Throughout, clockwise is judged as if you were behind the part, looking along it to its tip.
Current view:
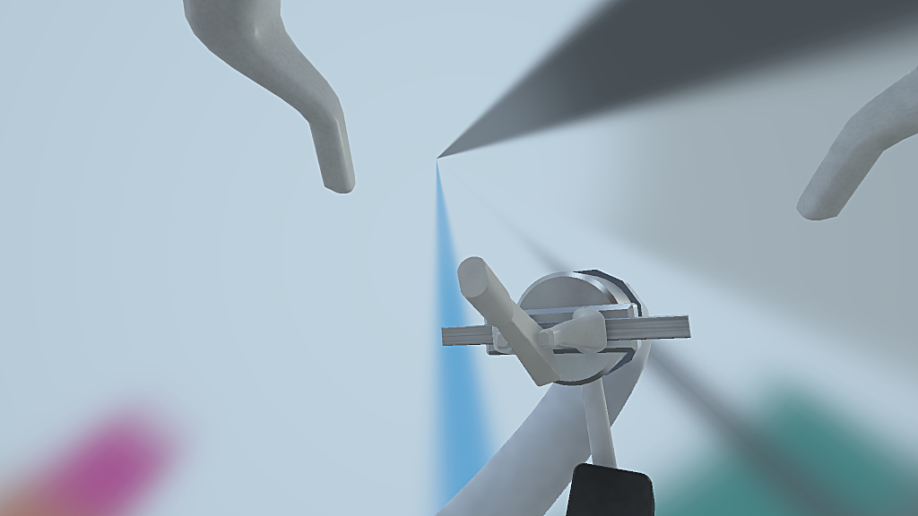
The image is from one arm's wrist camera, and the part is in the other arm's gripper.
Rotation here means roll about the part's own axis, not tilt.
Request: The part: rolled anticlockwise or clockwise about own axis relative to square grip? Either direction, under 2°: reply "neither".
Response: Clockwise
